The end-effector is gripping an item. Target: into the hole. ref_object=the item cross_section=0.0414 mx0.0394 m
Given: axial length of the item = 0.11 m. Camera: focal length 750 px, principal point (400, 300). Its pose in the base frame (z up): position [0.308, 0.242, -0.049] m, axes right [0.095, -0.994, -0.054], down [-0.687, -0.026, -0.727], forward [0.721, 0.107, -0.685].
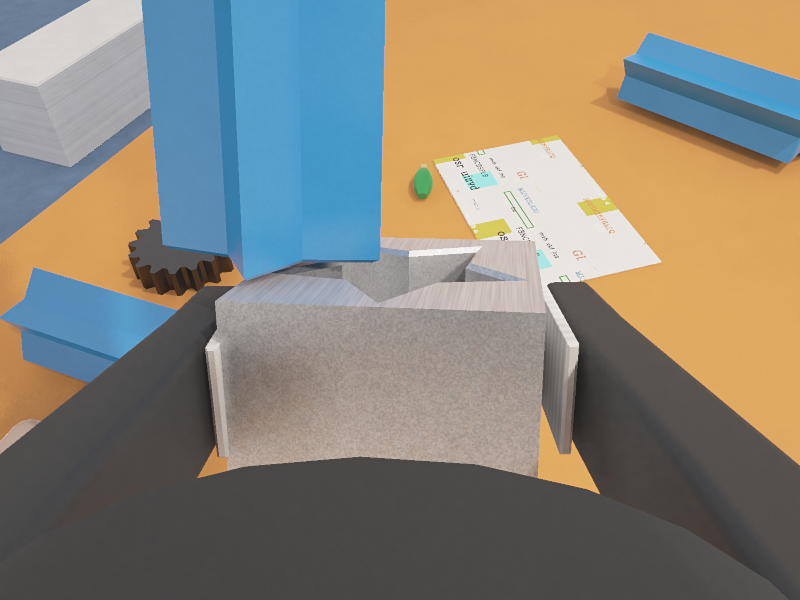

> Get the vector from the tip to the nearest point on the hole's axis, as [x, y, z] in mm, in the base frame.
[-3.2, -23.9, 1.7]
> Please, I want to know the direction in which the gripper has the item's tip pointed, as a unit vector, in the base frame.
[-0.38, 0.04, -0.92]
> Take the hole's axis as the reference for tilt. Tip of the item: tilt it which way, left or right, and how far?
2° to the right
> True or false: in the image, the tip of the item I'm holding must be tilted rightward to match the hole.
True
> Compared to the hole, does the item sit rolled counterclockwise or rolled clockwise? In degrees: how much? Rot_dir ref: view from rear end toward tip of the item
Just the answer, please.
1° counterclockwise
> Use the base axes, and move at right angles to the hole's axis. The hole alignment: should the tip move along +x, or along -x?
-x
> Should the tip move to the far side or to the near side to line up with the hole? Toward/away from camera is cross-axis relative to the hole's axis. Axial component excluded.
Near side
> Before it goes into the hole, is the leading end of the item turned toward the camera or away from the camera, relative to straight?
away
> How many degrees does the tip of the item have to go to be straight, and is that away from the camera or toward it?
5°, toward the camera
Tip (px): (279, 246)
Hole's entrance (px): (400, 266)
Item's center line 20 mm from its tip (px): (276, 142)
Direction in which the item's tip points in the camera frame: [-0.03, 0.93, 0.36]
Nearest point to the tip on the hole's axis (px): (400, 252)
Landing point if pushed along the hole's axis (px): (280, 259)
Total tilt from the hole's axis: 6°
